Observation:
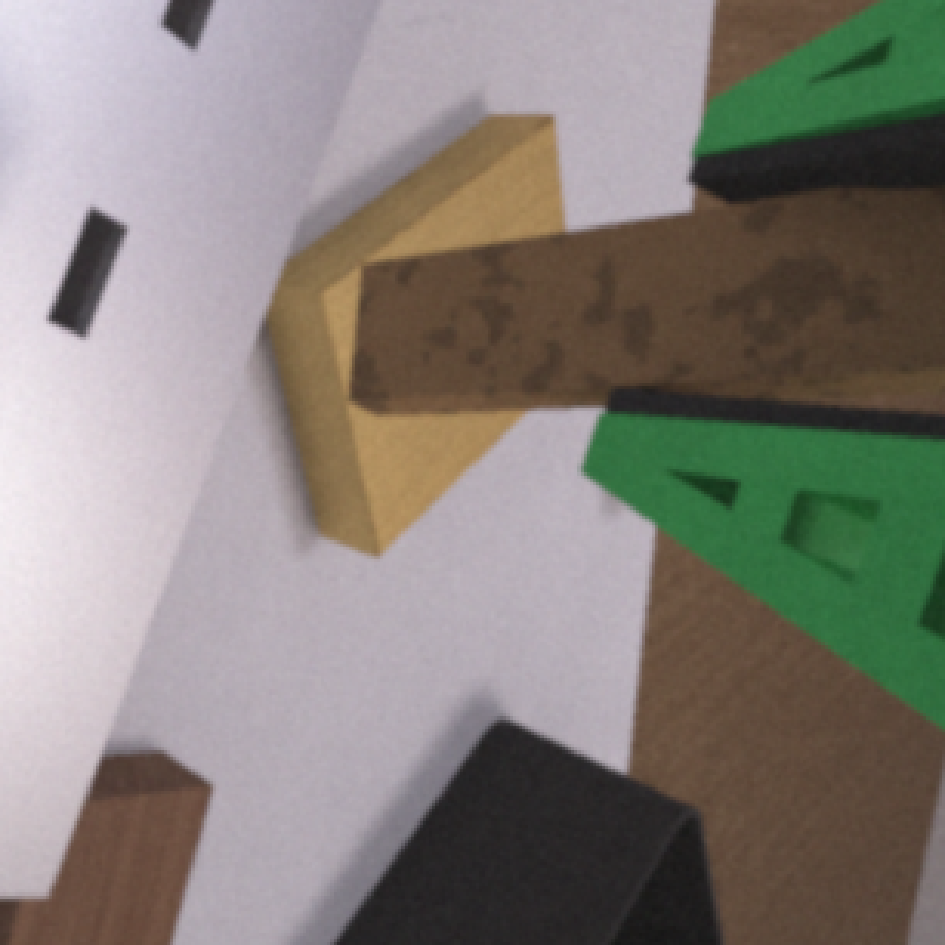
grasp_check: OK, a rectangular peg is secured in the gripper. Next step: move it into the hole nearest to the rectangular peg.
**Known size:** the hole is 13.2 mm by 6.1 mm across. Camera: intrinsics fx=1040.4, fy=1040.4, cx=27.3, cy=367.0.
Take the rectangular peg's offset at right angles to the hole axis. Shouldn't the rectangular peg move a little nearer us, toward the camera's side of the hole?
Yes

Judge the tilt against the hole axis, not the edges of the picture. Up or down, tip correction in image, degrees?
Up 15°

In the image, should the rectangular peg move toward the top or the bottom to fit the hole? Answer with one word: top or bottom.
top

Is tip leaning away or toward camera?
toward
